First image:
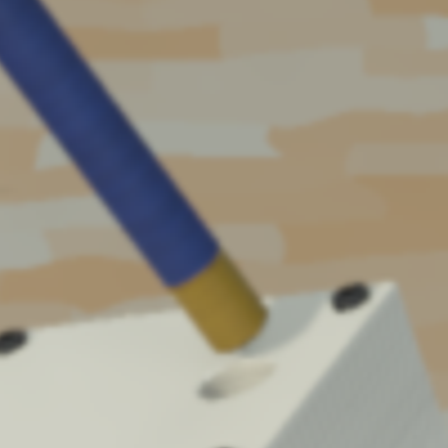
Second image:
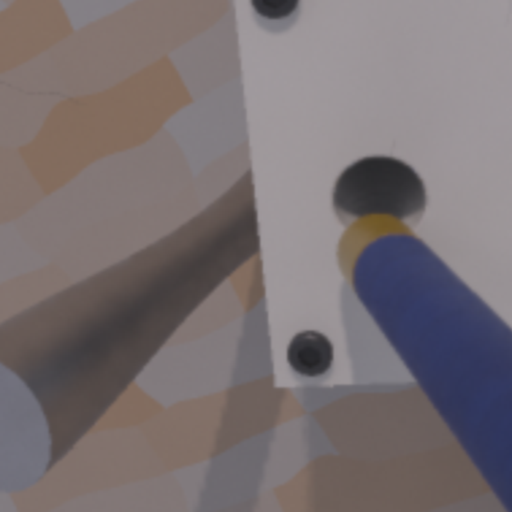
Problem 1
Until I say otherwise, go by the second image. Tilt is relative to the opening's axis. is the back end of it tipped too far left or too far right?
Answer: right

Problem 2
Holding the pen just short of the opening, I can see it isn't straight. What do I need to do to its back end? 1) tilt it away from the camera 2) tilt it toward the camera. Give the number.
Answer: 1

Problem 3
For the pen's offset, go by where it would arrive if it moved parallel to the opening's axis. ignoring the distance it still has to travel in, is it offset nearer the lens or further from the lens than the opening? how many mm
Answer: further from the lens, 5.5 mm

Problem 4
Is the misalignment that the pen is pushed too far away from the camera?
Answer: Yes

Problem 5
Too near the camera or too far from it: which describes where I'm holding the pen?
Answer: Too far from it.
